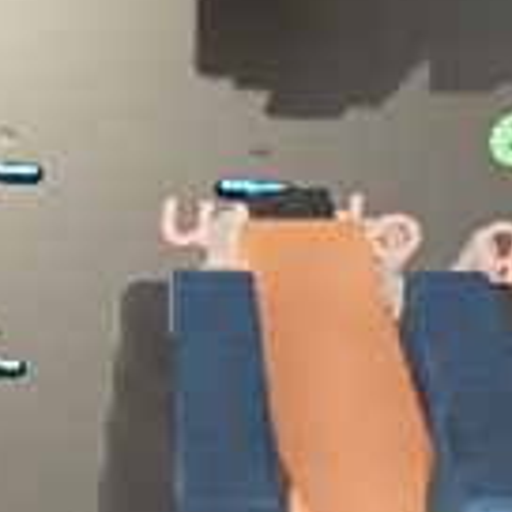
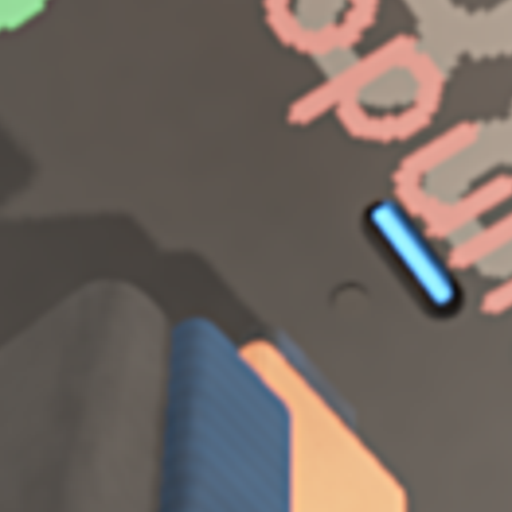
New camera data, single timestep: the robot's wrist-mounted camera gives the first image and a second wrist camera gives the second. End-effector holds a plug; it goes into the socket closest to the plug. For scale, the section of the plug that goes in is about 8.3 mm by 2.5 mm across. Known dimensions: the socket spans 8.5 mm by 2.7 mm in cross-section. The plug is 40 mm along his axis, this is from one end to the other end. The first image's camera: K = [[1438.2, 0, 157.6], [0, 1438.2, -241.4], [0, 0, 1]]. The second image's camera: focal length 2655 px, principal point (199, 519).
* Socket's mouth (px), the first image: (254, 191)
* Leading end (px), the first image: (288, 197)
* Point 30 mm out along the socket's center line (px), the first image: (282, 409)
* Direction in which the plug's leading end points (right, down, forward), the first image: [-0.05, -0.32, 0.95]
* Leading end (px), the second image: (298, 379)
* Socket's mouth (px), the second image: (413, 261)
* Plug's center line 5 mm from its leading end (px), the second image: (295, 424)
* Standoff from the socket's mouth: 9.6 mm
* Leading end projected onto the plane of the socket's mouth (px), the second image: (297, 298)
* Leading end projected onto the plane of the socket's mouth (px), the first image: (279, 139)
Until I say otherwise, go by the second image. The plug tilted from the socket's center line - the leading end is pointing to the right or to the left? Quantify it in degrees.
2° right
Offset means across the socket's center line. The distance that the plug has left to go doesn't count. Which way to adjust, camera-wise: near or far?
Near.
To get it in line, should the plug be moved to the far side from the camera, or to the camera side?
To the camera side, 1.9 mm.
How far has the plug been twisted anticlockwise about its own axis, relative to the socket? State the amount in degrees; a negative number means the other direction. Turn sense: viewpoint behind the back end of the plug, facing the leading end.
4
